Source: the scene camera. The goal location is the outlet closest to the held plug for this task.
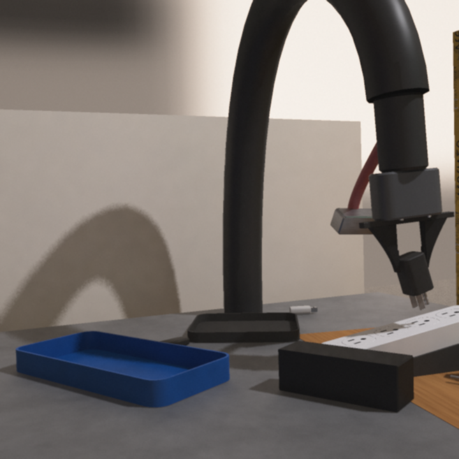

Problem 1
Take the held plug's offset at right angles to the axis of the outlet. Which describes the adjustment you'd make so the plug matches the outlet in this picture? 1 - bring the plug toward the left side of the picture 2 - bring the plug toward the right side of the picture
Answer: 1
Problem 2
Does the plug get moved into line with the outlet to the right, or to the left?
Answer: left
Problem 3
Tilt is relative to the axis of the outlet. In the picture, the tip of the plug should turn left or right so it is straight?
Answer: left
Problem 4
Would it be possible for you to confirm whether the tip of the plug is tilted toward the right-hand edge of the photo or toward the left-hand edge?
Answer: It is tilted toward the right-hand edge.
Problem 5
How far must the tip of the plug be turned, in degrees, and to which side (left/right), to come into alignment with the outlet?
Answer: 7 degrees, left
